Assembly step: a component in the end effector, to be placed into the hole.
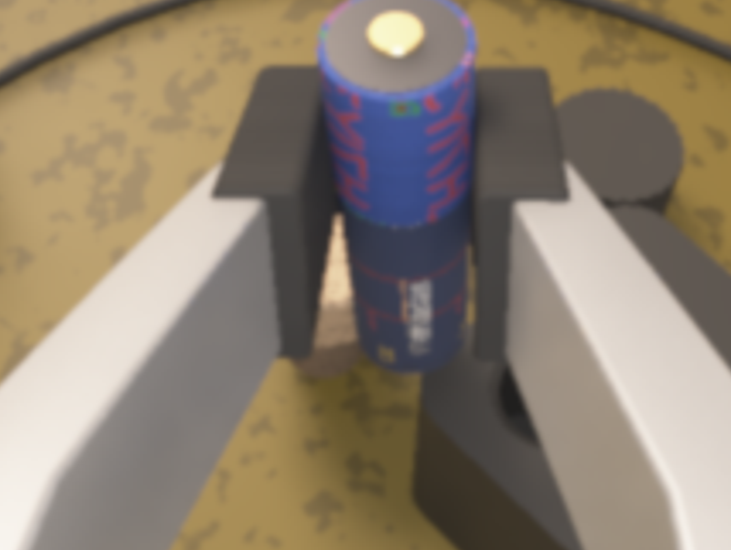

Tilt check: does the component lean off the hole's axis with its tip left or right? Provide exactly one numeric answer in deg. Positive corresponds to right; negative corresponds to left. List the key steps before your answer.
Tip at (411, 325)
50 mm back along its center line: (400, 124)
If it were straight, that would be at (423, 133)
The difference has a component of 24.6 px left
At about 8.0 px/mm, that's 24.6 / 8.0 = 3.1 mm
Its top leans asin(3.1 / 50) = 4° that way, so its tip points right
=> 4

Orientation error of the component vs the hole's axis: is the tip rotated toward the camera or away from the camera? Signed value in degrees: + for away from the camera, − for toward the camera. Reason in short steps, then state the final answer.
If it were straight, the component would be seen about 28° from end-on
It's seen about 30° from end-on
Its top leans 30 - 28 = 2° away from the camera, so its tip points toward the camera
=> -2

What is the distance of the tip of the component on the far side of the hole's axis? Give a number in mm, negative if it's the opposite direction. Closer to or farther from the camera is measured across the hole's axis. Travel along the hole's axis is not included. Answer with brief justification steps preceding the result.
Tip at (411, 325), hole at (556, 388)
Gap along the axis ≈ 7.0 mm
Pushed straight in, it lands at (410, 345)
Its miss has a component of 15.4 px away from the camera
Scale that way ≈ 5.36 px/mm
Offset = 15.4 / 5.36 = 2.9 mm
=> 2.9
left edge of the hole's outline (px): (500, 378)
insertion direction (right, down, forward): [-0.03, 0.55, 0.83]
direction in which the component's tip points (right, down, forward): [0.03, 0.58, 0.82]
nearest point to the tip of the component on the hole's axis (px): (562, 370)
